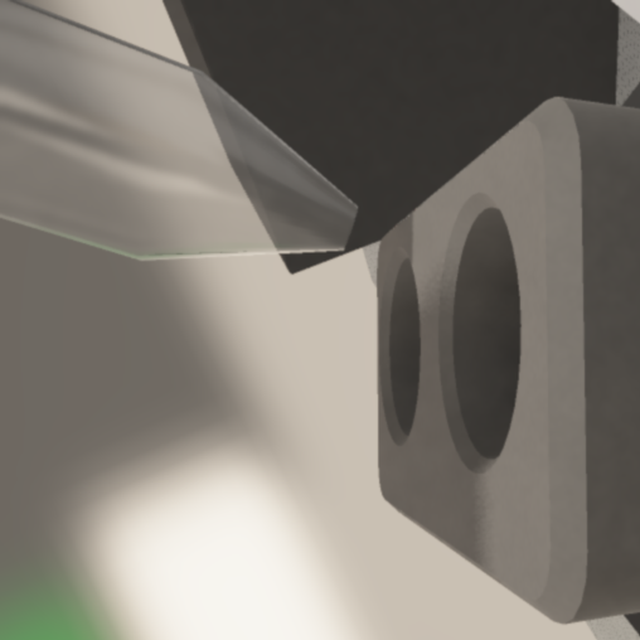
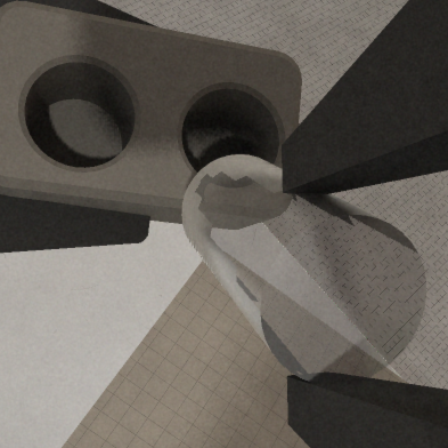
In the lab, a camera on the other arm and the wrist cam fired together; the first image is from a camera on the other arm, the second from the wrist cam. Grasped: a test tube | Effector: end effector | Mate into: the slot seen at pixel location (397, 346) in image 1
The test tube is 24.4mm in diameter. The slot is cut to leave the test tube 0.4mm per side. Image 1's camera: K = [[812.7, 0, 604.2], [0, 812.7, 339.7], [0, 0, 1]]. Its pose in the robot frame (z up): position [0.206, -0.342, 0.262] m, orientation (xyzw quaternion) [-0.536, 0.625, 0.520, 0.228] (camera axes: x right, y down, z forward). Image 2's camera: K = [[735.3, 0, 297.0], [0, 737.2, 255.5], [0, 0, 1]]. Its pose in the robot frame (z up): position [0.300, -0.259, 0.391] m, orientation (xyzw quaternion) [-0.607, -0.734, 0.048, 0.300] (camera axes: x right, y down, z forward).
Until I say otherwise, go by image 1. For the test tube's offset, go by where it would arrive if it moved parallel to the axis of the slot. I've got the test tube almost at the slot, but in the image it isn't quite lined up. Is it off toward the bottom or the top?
top
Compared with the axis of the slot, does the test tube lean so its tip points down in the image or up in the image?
Down
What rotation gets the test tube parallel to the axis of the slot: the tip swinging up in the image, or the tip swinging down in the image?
Up
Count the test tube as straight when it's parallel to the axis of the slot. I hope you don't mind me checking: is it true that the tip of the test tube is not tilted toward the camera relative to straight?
No
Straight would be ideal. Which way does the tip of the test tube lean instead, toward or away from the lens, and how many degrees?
Toward the lens, 4°
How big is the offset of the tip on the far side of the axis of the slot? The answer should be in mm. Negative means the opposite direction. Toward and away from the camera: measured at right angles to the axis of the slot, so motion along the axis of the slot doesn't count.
-2
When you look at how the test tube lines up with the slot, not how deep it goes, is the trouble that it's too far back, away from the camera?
No
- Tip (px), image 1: (350, 228)
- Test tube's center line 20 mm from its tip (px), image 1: (190, 172)
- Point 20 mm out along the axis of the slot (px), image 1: (242, 346)
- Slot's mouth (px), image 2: (232, 137)
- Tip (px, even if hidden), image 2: (216, 193)
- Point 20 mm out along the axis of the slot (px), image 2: (253, 119)
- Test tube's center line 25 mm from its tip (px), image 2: (242, 214)
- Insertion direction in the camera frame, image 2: [-0.31, 0.04, 0.95]
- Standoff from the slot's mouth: 7 mm
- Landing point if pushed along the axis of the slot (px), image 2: (210, 196)
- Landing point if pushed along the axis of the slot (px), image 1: (402, 231)
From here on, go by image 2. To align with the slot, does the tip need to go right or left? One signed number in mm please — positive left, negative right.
-5
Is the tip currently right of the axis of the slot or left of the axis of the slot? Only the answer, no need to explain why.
Left
